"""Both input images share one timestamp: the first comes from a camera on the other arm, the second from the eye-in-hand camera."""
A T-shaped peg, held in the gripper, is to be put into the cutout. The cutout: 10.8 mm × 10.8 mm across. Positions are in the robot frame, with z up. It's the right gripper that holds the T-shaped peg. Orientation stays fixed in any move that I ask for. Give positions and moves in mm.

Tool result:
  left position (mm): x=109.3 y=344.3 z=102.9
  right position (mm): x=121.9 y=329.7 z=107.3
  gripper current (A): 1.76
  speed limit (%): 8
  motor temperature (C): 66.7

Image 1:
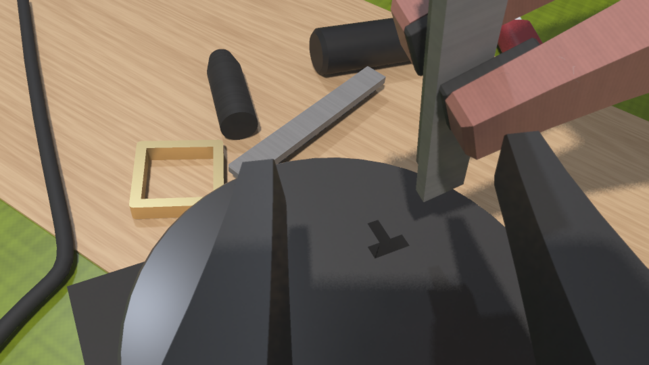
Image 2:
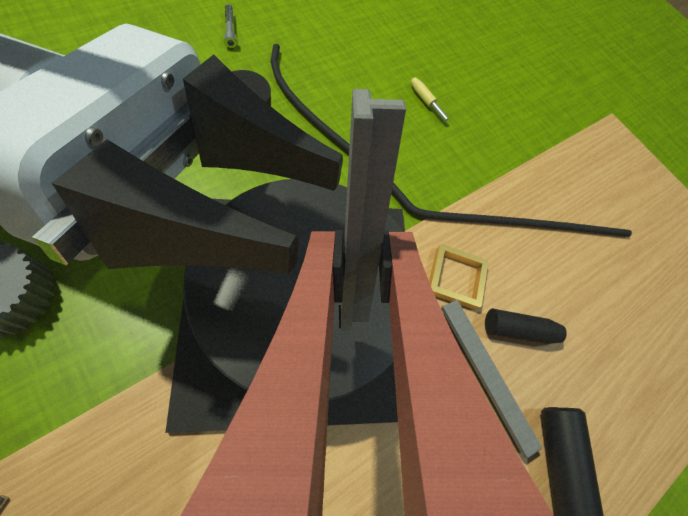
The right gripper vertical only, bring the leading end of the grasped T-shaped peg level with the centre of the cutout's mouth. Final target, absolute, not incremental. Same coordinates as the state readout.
x=121.9 y=329.7 z=82.3

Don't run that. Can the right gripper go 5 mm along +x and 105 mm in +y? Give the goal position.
x=126.9 y=434.7 z=107.3
